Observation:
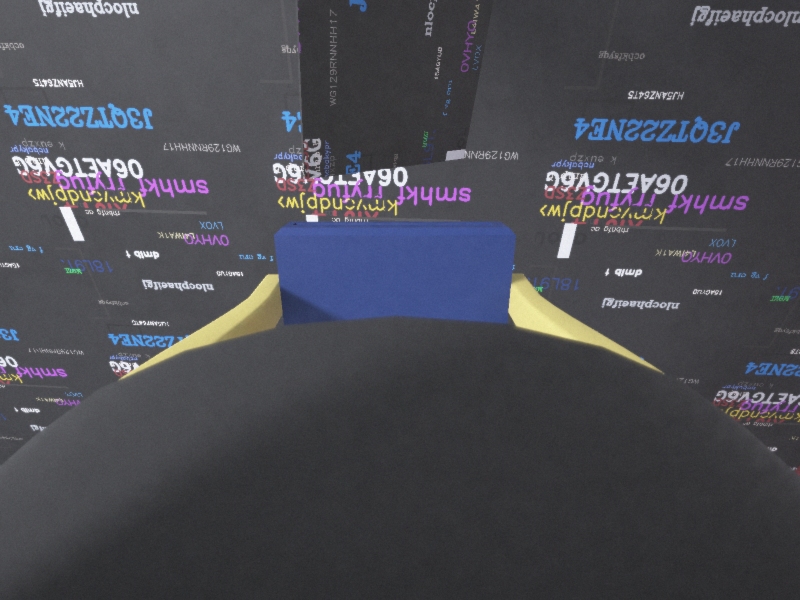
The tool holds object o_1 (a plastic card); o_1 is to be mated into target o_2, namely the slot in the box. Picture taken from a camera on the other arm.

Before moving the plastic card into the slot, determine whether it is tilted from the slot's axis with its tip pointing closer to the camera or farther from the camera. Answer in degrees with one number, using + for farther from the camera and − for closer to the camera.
15
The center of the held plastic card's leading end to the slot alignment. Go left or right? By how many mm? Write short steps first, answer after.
Tip at (393, 167), slot at (393, 223)
Gap along the axis ≈ 15.2 mm
Pushed straight in, it lands at (393, 222)
Its miss has a component of 0.6 px right
Scale that way ≈ 3.45 px/mm
Offset = 0.6 / 3.45 = 0.2 mm
Answer: left, 0.2 mm
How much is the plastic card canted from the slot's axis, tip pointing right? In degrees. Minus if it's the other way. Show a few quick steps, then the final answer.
Tip at (393, 167)
30 mm back along its center line: (404, 41)
If it were straight, that would be at (392, 43)
The difference has a component of 11.8 px right
At about 4.08 px/mm, that's 11.8 / 4.08 = 2.9 mm
Its back end leans asin(2.9 / 30) = 6° that way, so its tip points left
Answer: -6
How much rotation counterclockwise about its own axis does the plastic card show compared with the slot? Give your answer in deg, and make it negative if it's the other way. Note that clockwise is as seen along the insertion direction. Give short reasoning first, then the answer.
Across its tip, its midline runs from (308, 178) to (459, 159)
Matched to the slot, that would run from (300, 157) to (483, 177)
So it's rolled about 37° counterclockwise
Answer: 37
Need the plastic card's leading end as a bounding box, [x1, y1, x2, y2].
[308, 158, 460, 179]
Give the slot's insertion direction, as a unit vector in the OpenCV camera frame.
[0.00, 0.94, 0.35]
